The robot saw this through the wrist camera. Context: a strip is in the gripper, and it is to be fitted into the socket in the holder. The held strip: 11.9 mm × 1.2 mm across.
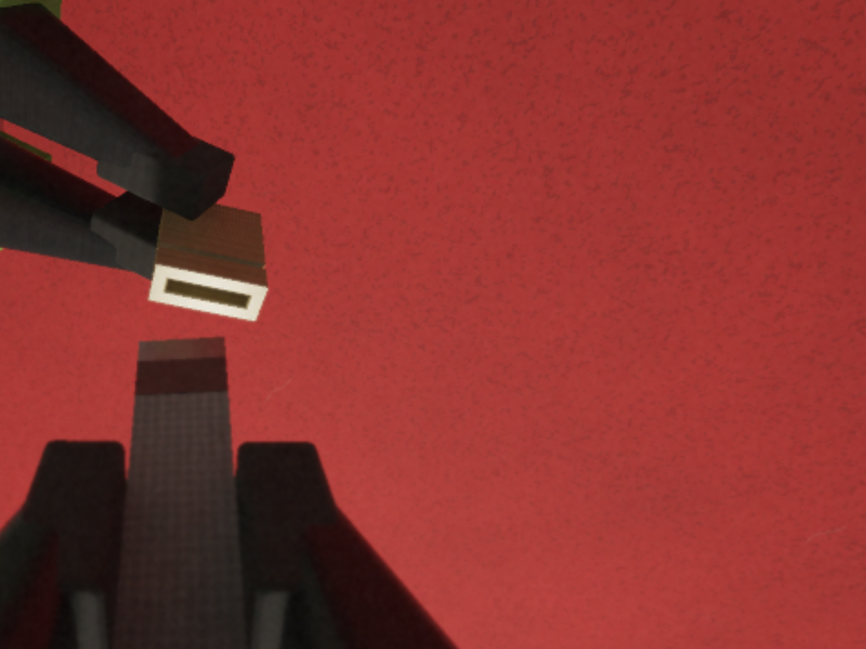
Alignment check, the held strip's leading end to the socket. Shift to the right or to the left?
Right
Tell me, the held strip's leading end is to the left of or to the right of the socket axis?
Left
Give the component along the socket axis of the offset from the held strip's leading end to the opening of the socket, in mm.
12.7 mm
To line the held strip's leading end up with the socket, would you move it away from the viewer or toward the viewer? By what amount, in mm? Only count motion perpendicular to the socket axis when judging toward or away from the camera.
Away, 1.1 mm
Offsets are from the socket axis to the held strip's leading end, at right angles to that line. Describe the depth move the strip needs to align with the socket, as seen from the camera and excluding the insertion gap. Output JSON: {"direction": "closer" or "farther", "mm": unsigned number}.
{"direction": "farther", "mm": 1.1}
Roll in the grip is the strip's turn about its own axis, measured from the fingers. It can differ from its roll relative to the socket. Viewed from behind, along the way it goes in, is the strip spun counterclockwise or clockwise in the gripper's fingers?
counterclockwise
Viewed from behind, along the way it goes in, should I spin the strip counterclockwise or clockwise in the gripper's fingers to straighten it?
clockwise
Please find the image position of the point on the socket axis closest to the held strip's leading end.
(205, 349)
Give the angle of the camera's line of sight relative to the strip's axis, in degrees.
42.5 degrees
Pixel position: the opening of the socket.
(207, 293)
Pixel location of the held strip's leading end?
(182, 341)
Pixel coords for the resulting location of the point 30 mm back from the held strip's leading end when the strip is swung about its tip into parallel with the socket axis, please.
(167, 540)
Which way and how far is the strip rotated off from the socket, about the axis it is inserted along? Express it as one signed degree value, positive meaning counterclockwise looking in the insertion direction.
+16.8°
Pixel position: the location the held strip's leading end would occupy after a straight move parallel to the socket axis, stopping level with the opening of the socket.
(186, 286)
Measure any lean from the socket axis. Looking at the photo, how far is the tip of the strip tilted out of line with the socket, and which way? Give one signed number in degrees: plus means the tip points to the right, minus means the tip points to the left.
-2.6°
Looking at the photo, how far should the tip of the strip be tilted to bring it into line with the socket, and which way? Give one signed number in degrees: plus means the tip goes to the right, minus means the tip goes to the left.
2.6°
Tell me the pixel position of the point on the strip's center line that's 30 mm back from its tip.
(180, 542)
